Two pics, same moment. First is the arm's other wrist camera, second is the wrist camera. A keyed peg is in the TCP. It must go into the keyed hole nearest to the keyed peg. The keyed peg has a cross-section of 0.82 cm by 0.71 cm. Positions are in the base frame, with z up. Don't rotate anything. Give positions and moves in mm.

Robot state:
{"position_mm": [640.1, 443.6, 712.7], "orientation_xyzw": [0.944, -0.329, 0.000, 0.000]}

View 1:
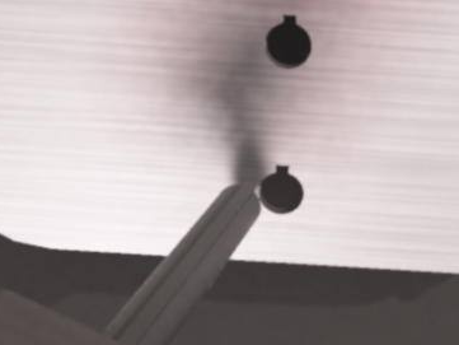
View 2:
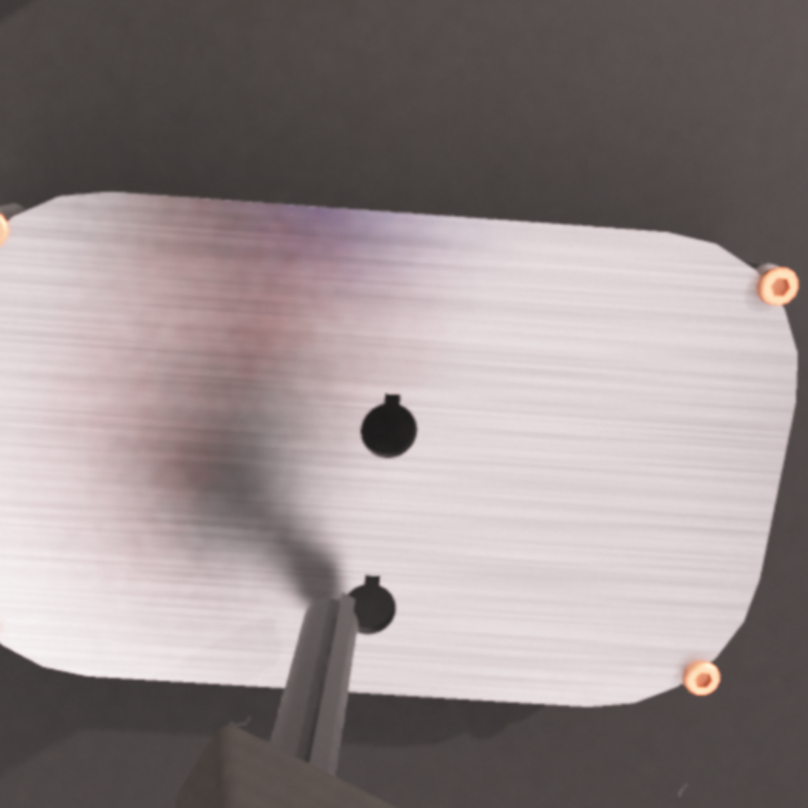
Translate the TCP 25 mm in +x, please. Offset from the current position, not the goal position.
[25.0, 0.0, 0.0]
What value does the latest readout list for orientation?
[0.944, -0.329, 0.000, 0.000]
